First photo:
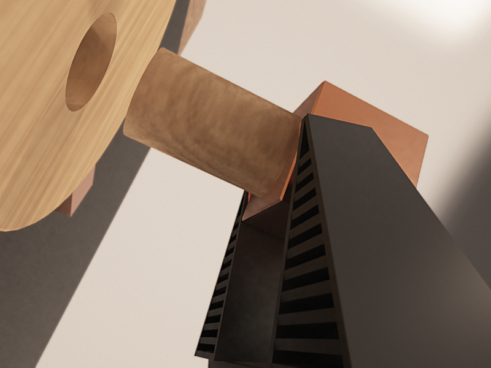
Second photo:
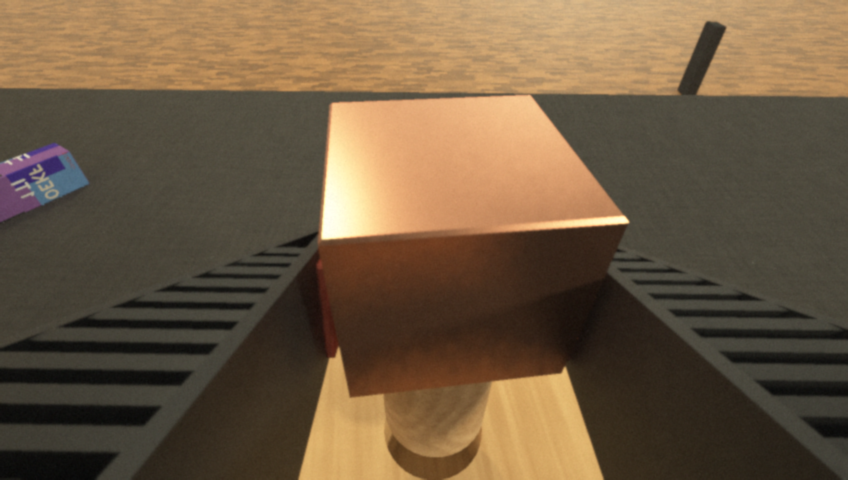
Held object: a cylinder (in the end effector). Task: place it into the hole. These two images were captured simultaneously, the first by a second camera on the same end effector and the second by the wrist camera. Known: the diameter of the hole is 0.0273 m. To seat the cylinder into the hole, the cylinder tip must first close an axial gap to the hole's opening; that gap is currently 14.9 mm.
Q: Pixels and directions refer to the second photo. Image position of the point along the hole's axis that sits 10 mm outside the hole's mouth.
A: (433,410)
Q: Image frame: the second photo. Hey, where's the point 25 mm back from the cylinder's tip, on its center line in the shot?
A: (438,349)
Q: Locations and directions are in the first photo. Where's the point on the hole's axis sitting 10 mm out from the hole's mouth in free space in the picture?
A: (129,81)
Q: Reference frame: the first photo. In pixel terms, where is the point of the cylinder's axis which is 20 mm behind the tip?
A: (213,125)
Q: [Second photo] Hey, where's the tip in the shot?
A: (434,405)
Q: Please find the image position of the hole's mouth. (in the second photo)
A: (432,427)
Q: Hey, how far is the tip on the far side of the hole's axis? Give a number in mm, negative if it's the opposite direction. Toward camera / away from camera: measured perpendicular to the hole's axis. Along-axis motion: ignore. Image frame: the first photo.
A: -0.5
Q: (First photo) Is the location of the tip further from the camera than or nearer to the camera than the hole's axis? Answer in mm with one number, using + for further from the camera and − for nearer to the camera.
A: -0.5
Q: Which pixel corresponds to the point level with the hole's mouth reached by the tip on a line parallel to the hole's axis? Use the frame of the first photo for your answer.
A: (91,66)
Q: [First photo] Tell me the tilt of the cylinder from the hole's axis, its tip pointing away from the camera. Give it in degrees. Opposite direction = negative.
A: 0
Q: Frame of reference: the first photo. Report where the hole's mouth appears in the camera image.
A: (92,63)
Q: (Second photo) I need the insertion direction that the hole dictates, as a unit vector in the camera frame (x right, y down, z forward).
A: [-0.01, 0.74, 0.67]
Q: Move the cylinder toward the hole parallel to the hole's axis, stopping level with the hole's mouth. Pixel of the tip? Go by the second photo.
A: (433,430)
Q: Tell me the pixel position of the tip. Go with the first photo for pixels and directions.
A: (144,92)
